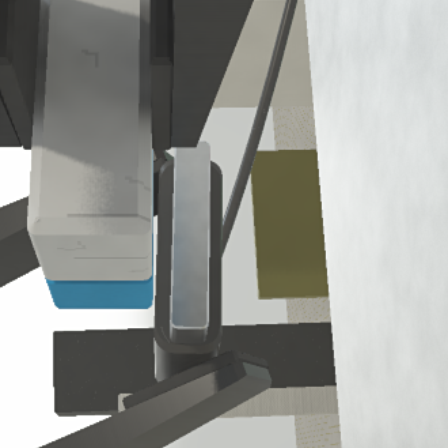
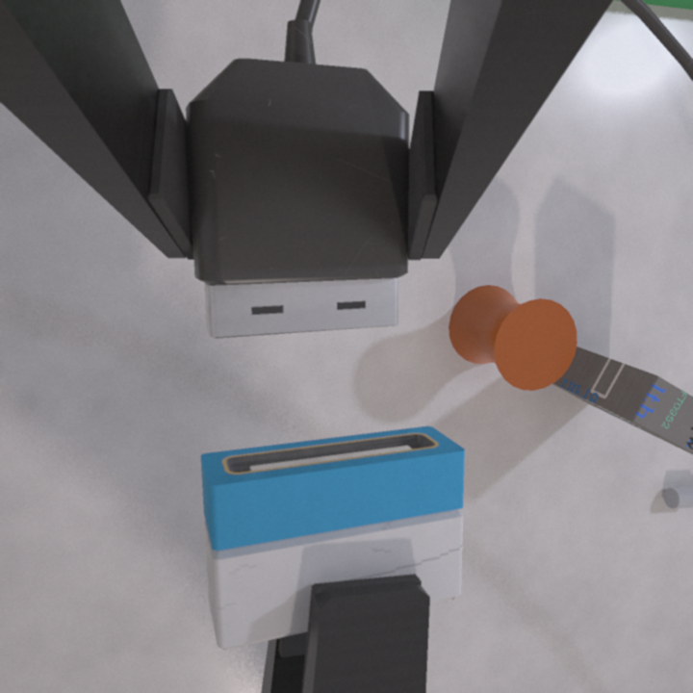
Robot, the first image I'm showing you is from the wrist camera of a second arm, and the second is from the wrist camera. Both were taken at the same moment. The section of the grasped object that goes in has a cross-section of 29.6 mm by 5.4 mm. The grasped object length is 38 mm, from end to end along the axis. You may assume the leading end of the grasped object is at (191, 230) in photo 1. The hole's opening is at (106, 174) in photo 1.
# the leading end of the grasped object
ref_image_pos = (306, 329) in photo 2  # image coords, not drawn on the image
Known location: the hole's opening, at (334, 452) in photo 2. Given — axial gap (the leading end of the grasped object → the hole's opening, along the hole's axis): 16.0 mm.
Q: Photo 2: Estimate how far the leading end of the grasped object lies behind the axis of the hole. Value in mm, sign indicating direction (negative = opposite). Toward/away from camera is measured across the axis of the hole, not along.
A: 10.7
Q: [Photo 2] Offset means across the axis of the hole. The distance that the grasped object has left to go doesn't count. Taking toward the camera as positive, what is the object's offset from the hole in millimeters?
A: -10.7 mm
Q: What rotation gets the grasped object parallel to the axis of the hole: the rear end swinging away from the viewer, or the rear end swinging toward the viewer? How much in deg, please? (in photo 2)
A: 0 degrees
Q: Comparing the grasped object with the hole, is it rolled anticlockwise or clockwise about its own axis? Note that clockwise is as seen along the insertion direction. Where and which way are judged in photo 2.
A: anticlockwise
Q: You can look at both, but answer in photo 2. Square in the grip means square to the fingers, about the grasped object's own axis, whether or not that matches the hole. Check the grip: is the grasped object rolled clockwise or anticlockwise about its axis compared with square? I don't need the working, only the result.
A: anticlockwise
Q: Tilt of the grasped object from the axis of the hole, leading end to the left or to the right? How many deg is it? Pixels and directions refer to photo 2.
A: 0 degrees
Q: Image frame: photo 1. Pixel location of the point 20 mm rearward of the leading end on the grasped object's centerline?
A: (187, 278)
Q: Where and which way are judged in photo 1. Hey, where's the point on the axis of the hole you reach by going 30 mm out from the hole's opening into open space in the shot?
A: (117, 260)
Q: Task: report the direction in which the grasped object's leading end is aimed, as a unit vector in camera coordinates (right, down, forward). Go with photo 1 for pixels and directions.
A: [0.00, -0.36, -0.93]
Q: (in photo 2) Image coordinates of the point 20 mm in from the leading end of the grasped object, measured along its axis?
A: (303, 196)
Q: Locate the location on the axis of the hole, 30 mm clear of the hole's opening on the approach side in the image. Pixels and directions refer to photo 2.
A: (330, 239)
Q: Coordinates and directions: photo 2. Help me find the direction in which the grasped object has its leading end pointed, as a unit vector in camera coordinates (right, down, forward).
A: [0.01, 0.98, 0.19]
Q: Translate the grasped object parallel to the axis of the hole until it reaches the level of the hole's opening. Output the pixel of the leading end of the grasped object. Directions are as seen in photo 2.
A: (308, 428)
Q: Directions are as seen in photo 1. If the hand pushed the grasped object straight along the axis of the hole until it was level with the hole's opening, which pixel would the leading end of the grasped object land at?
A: (195, 180)
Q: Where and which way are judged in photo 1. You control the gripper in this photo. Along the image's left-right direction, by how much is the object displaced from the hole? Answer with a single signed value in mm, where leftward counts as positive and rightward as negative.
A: -11.3 mm
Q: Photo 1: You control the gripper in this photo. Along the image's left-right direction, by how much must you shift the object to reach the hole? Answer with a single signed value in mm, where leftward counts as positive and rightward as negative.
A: +11.3 mm
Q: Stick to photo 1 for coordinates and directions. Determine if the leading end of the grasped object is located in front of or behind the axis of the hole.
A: in front
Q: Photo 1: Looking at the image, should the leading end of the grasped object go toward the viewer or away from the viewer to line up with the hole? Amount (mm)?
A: away, 1.1 mm
